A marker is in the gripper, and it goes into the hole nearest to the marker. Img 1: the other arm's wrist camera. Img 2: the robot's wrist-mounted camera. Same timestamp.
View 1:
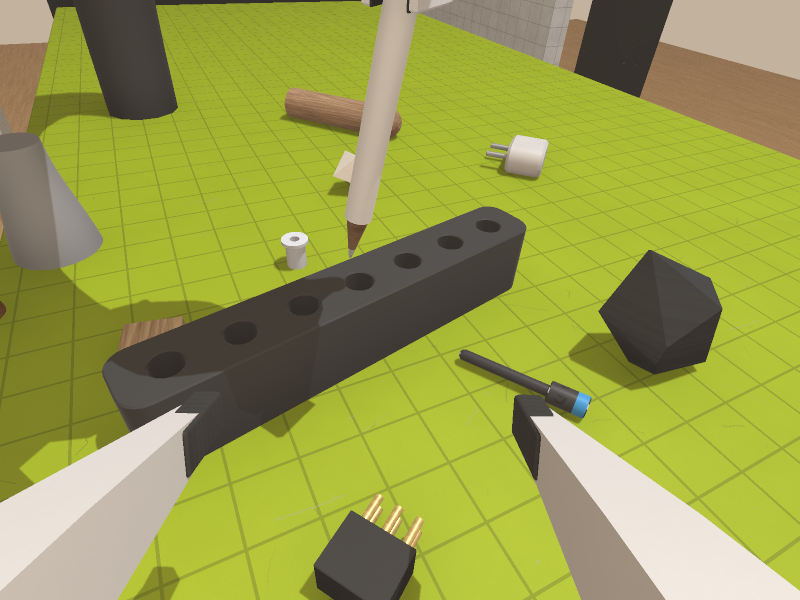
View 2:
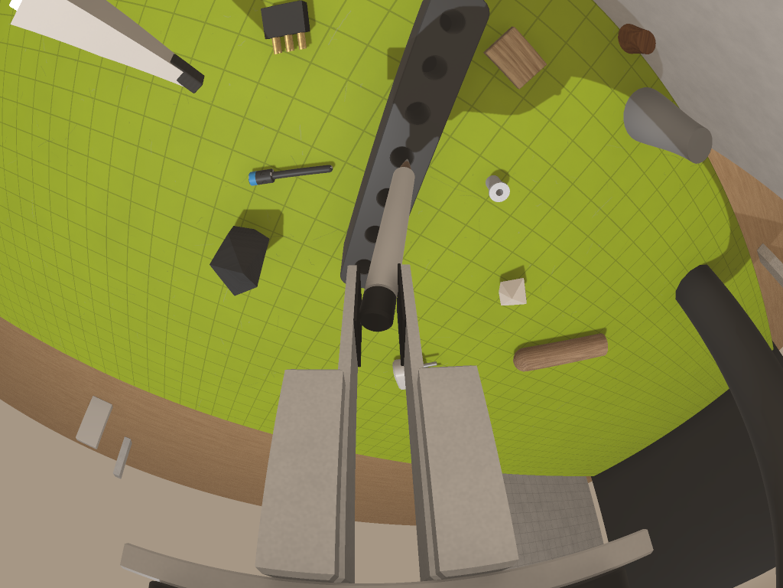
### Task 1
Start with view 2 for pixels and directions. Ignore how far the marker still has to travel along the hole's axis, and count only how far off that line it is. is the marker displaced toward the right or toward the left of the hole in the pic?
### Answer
toward the right
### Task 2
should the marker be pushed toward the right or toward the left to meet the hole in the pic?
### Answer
toward the left
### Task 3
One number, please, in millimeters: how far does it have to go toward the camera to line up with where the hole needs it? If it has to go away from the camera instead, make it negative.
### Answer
-3 mm
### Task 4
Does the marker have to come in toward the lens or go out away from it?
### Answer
out
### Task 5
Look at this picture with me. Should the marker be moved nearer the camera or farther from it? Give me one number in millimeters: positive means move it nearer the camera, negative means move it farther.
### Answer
-3 mm
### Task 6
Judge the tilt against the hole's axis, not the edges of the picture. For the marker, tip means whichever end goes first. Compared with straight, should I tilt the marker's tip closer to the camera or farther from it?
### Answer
Farther from the camera.
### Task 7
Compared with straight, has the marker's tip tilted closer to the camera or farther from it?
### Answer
Closer to the camera.
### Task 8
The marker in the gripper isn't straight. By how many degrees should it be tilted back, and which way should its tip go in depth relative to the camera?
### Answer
3°, tip away from the camera
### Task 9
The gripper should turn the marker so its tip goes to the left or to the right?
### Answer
So the tip goes to the left.
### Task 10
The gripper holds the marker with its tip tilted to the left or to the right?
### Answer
The tip is tilted to the right.
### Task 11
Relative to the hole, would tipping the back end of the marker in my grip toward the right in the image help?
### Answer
Yes
